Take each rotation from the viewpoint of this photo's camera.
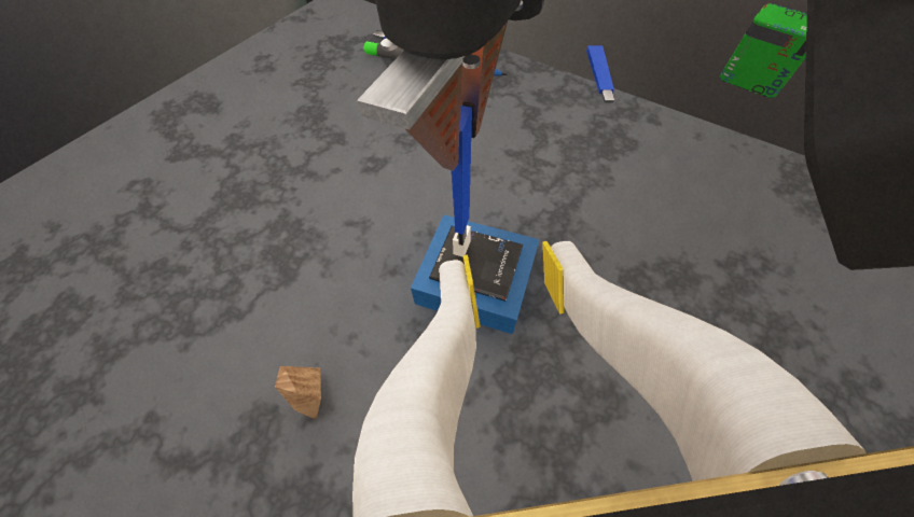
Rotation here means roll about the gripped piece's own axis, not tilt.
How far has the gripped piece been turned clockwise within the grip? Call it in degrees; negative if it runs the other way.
-9
